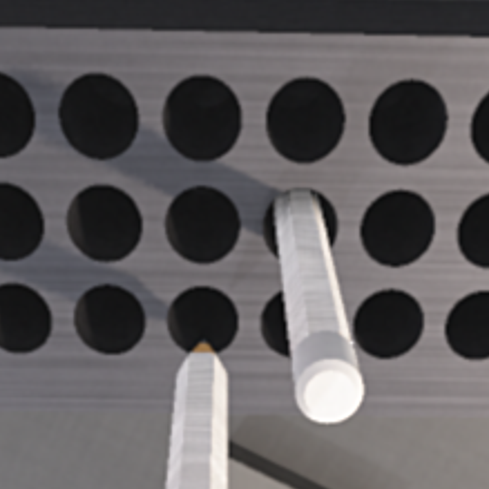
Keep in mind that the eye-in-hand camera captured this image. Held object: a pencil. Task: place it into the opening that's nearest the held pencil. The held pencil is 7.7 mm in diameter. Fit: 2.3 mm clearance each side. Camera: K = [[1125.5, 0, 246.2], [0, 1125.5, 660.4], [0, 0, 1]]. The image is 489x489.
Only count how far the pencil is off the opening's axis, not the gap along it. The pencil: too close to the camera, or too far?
Too far
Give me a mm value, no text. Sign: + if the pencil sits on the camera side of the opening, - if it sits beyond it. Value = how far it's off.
-1.1
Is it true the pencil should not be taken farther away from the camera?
Yes
